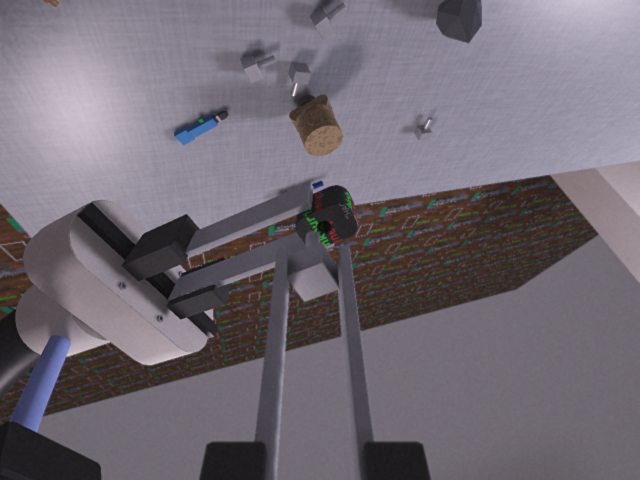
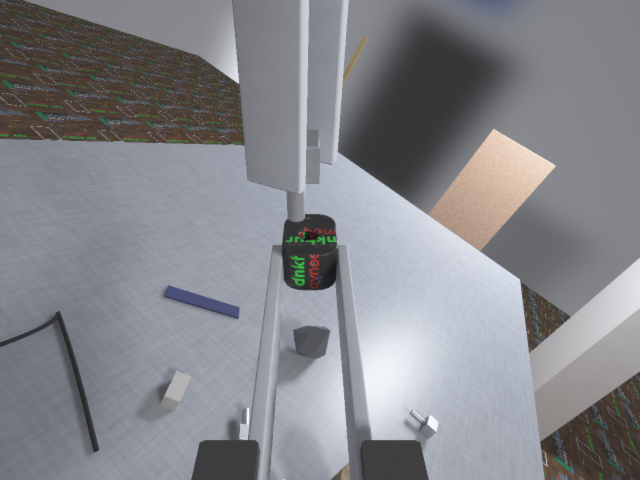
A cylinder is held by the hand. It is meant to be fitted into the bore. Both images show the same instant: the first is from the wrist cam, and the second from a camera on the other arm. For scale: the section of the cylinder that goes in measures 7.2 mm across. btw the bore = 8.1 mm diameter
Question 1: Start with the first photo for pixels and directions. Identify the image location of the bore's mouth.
[324, 227]

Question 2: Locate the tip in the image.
[312, 236]

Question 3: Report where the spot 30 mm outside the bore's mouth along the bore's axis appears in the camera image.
[325, 264]

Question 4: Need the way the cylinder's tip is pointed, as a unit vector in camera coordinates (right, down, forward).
[0.00, -0.60, 0.80]

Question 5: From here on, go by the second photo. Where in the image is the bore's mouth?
[308, 234]

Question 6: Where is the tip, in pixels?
[296, 217]

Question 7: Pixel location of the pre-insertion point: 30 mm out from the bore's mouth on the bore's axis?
[308, 171]

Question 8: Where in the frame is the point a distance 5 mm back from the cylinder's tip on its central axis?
[295, 206]

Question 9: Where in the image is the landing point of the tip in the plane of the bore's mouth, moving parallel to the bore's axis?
[296, 240]

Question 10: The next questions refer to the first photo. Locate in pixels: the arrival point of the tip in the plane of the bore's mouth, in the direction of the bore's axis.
[312, 223]

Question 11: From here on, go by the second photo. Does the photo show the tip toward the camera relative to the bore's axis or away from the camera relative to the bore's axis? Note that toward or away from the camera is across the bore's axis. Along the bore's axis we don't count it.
Toward

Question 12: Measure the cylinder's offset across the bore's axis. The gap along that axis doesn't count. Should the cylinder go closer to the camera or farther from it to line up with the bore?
Farther

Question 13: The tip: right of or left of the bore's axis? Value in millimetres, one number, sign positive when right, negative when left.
-5.2

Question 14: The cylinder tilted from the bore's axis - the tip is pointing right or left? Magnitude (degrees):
0°

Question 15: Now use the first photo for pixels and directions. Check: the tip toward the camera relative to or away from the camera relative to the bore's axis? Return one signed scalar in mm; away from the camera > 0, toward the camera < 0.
-2.8
